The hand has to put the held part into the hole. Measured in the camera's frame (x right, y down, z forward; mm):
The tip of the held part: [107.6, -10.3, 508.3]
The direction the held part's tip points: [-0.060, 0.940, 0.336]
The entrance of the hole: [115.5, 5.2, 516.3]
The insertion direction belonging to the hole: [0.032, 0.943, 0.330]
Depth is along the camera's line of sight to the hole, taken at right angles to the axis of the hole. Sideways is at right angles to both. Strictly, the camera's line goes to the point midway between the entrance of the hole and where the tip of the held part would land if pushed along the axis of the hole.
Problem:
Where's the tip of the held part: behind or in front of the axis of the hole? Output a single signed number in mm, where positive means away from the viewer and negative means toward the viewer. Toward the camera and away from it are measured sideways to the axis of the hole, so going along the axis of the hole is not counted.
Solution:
-4
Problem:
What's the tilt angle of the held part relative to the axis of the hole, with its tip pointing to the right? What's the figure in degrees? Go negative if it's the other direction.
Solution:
-5
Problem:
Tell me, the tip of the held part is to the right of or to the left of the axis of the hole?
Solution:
left
